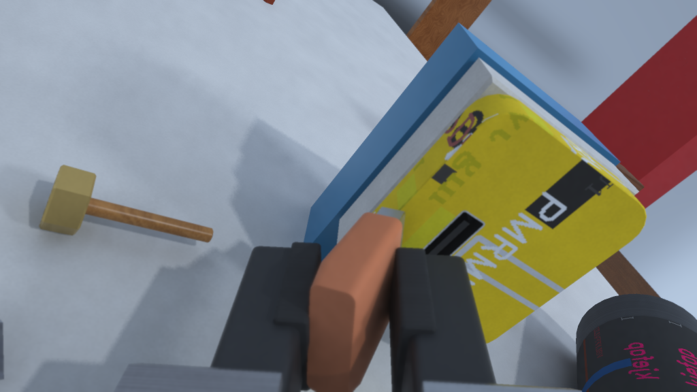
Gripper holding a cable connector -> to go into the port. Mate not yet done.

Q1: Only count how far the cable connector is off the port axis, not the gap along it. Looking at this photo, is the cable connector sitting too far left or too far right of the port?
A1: It's sitting too far left.
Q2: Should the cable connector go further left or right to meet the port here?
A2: right
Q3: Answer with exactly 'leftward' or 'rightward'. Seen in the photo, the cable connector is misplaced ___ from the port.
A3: leftward
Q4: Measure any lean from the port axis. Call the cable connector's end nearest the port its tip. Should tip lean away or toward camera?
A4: toward
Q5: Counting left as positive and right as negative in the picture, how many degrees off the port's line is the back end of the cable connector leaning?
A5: 15°
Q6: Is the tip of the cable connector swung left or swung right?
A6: It's swung right.
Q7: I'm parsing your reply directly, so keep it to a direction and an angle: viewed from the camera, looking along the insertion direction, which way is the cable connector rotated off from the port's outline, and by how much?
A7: counterclockwise 33°
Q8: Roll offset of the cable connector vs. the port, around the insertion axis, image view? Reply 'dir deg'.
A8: ccw 33
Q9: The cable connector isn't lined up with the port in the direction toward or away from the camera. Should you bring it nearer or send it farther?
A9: Farther
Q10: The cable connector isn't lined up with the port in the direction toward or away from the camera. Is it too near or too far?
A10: Too near
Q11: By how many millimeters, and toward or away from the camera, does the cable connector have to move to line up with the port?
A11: 3.8 mm away from the camera.
